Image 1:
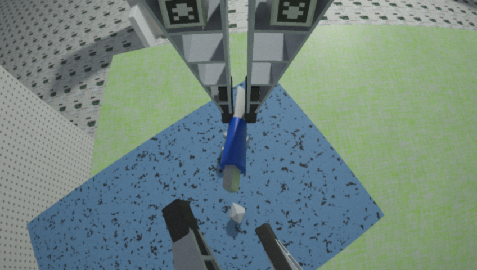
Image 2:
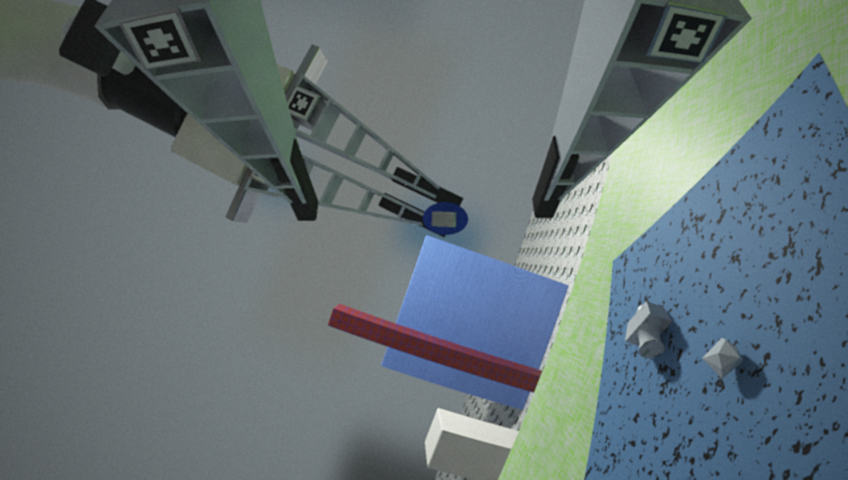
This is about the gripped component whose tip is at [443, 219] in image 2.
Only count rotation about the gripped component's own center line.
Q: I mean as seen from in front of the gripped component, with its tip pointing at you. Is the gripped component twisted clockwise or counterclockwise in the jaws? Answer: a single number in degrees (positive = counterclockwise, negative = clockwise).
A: 22.9
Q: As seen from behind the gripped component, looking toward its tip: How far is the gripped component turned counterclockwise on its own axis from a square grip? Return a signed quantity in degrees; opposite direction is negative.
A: -22.9
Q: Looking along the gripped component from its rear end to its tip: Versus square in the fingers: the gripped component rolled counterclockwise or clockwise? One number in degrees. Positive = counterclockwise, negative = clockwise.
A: -22.9
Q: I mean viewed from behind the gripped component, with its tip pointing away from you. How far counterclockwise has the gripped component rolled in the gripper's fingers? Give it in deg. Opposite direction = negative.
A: -22.9
